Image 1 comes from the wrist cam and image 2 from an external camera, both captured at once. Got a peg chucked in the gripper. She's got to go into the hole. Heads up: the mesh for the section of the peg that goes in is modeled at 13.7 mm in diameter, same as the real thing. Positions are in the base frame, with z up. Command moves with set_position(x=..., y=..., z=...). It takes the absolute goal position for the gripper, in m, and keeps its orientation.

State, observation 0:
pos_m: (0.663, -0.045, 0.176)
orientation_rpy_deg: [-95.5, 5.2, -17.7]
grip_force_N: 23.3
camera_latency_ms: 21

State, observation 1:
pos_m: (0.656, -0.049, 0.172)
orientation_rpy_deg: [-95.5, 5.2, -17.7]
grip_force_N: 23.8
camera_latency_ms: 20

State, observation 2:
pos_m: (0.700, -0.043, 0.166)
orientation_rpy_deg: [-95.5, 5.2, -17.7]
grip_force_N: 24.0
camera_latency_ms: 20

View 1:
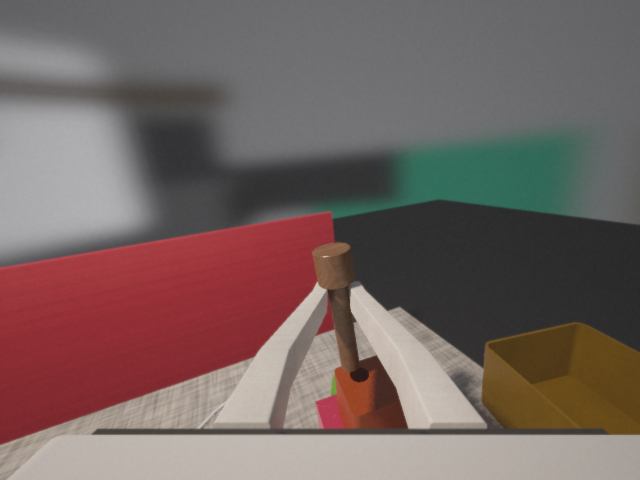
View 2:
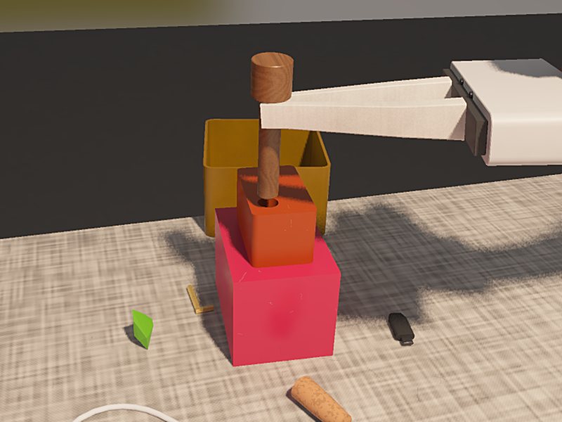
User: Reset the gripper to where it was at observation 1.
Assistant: set_position(x=0.656, y=-0.049, z=0.172)

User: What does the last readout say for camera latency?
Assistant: 20 ms

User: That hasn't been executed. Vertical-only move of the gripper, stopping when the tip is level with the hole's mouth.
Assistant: set_position(x=0.700, y=-0.043, z=0.158)
